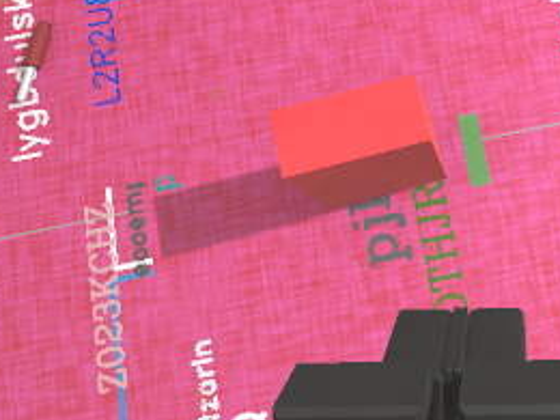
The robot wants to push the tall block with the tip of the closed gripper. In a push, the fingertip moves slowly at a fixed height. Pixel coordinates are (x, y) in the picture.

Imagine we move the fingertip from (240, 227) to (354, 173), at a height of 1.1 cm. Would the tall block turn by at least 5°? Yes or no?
No
